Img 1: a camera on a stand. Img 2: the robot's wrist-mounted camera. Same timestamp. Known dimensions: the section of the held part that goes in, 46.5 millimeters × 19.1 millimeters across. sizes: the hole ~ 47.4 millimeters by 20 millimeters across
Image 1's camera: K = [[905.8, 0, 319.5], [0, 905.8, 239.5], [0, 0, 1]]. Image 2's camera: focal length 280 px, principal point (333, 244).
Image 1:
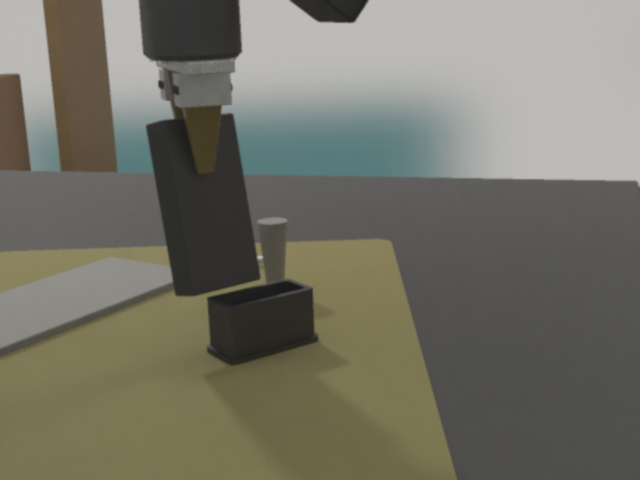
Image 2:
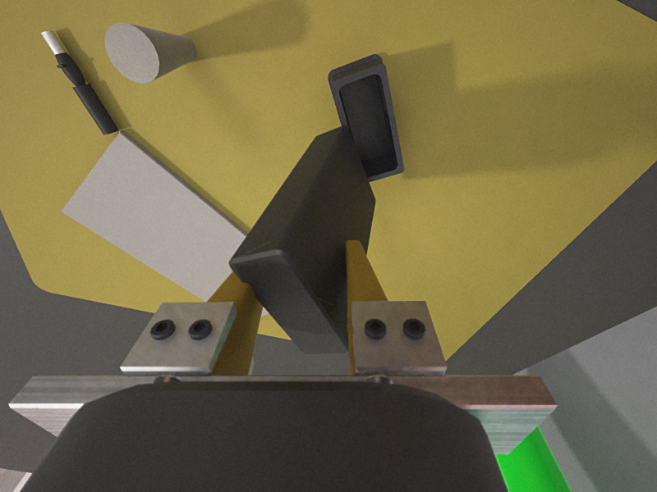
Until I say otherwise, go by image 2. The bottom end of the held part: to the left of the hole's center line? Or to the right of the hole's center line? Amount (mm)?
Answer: Left, 15.6 mm

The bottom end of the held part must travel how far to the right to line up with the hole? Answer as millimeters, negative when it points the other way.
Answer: 15.6

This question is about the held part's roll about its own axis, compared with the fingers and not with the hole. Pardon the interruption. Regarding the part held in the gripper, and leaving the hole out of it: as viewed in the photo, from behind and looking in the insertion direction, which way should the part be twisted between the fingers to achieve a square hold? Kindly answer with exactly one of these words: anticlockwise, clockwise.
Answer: clockwise

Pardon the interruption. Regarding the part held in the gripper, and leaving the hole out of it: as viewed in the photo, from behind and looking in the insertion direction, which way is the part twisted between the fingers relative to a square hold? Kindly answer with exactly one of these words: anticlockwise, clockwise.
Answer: anticlockwise

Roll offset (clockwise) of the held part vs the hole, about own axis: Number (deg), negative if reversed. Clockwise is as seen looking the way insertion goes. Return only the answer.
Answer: -5.5

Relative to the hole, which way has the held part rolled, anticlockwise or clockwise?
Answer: Anticlockwise

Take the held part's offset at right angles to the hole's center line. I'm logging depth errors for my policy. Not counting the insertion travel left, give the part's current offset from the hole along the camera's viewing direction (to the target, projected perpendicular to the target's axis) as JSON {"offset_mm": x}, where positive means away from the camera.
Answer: {"offset_mm": 17.3}

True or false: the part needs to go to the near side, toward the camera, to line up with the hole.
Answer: True

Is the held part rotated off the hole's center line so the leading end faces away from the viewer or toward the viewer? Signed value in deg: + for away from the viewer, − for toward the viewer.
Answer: -1.4

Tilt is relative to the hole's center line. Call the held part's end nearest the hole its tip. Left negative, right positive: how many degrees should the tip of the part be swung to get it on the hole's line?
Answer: -11.6°
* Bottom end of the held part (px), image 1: (218, 287)
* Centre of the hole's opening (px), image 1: (260, 292)
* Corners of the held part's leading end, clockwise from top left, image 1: (175, 296), (242, 279), (260, 279), (192, 296)
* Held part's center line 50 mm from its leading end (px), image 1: (203, 197)
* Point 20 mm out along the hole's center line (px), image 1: (258, 257)
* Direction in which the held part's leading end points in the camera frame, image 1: [0.16, 0.98, 0.08]
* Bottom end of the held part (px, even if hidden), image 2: (346, 171)
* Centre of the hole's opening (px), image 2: (370, 131)
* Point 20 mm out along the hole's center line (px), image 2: (374, 144)
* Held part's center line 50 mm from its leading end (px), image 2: (326, 227)
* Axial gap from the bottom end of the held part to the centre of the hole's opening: 2.2 mm
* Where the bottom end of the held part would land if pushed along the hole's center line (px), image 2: (346, 170)
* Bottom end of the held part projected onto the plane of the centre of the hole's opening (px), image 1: (219, 291)

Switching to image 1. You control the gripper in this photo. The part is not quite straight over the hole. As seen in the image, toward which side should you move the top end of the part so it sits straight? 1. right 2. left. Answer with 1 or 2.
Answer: 1
